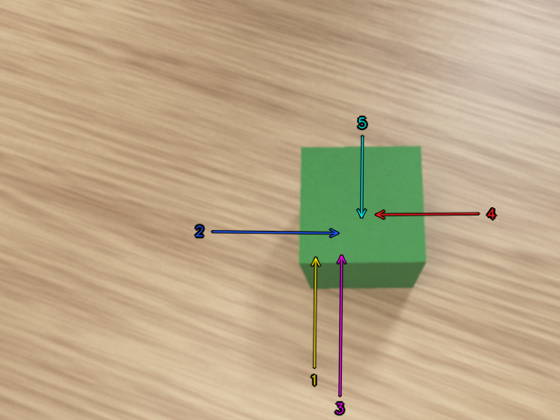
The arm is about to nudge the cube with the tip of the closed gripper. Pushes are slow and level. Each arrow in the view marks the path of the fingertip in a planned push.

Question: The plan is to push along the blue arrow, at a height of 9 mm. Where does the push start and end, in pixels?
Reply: From (212, 231) to (337, 233)

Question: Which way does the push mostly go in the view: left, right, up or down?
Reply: right

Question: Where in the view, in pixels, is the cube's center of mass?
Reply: (361, 223)

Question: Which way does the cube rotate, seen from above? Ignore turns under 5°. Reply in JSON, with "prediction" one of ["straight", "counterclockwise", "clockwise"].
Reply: {"prediction": "straight"}
